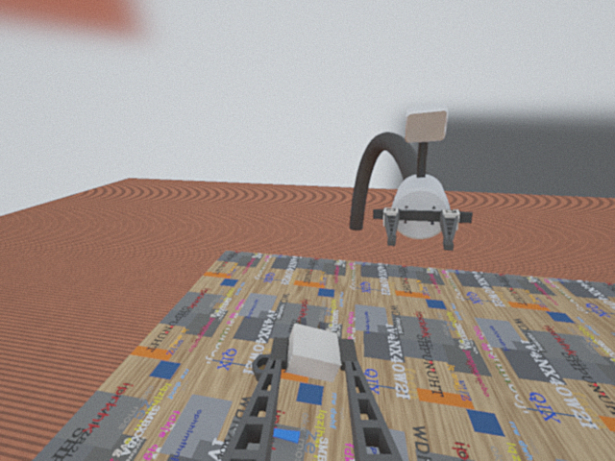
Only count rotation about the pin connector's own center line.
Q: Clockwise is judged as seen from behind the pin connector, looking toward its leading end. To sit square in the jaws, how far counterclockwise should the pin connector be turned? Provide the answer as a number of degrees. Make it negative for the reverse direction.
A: +17
